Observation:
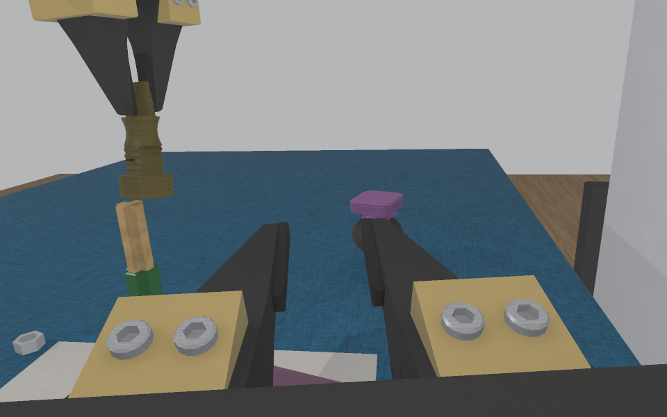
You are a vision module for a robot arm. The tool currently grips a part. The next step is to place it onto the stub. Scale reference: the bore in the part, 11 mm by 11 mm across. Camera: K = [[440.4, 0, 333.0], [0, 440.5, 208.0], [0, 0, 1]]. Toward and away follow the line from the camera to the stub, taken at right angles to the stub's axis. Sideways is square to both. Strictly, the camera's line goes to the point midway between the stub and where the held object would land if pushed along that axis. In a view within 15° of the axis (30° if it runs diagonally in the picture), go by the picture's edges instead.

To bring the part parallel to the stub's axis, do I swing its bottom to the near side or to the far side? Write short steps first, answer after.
If it were straight, the part would be seen about 77° from end-on
It's seen about 84° from end-on
Its top leans 84 - 77 = 7° to the far side, so its bottom points to the near side
So: Far side
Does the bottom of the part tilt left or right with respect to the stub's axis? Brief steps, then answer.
Bottom at [147, 196]
30 mm back along its center line: [140, 119]
If it were straight, that would be at [133, 120]
The difference has a component of 6.9 px right
At about 2.83 px/mm, that's 6.9 / 2.83 = 2.4 mm
Its top leans asin(2.4 / 30) = 5° that way, so its bottom points left
So: Left
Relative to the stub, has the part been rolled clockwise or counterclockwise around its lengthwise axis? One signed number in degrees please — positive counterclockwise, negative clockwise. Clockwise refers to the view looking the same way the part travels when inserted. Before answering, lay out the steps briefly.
Across its bottom, its midline runs from [129, 198] to [164, 194]
Matched to the stub, that would run from [132, 198] to [161, 194]
So it's rolled about 14° clockwise
So: -14
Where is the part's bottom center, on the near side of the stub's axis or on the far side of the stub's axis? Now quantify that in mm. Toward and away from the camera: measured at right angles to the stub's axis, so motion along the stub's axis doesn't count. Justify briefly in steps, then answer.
Bottom at [147, 196], stub at [129, 203]
Gap along the axis ≈ 3.3 mm
Pushed straight on, it lands at [148, 204]
Its miss has a component of 3.4 px to the near side
Scale that way ≈ 0.6 px/mm
Offset = 3.4 / 0.6 = 5.7 mm
So: Near side, 5.7 mm
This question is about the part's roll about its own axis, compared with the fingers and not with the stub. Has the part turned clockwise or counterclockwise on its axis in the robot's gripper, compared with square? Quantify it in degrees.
Clockwise, 14 deg
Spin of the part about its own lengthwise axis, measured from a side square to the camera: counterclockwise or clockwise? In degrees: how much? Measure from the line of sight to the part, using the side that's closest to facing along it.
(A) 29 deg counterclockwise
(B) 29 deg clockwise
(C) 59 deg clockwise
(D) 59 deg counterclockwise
A
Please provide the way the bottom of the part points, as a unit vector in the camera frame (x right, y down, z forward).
[0.02, 0.99, 0.16]
